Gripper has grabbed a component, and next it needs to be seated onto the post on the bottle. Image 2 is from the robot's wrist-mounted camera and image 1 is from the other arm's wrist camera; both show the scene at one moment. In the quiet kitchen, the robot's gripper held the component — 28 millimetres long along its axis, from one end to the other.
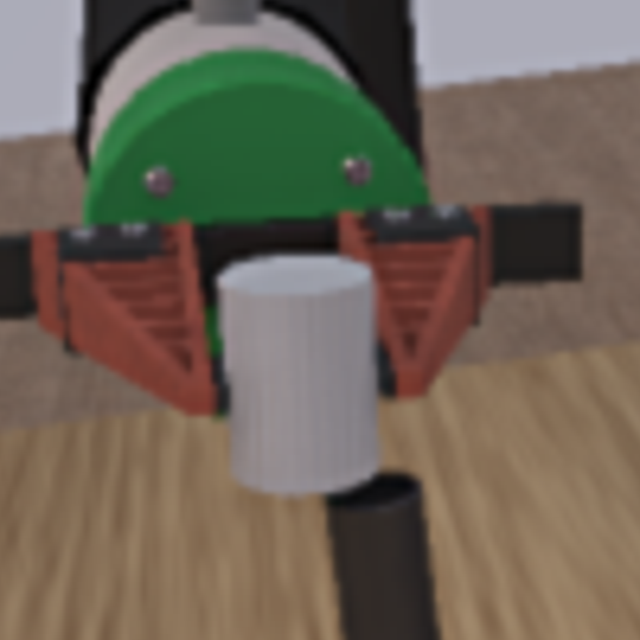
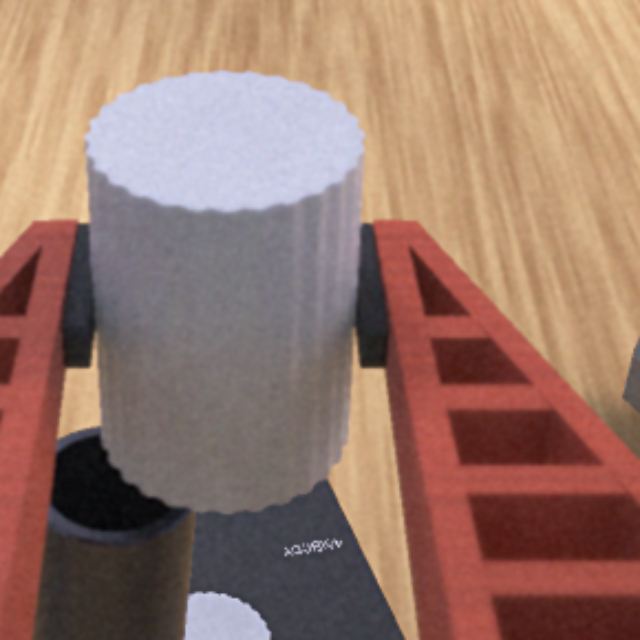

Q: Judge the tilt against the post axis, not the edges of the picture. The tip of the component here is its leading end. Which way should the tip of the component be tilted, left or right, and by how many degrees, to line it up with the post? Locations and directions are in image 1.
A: Right, 4 degrees

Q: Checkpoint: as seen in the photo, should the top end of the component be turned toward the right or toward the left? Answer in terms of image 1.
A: left

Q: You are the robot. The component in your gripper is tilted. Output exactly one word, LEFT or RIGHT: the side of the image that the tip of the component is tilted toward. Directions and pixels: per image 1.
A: LEFT

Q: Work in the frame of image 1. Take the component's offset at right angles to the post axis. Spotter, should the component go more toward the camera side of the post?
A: No

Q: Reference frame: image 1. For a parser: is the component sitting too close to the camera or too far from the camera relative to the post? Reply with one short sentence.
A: It is too close to the camera.

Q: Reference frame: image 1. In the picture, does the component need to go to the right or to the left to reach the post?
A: It needs to go to the right.
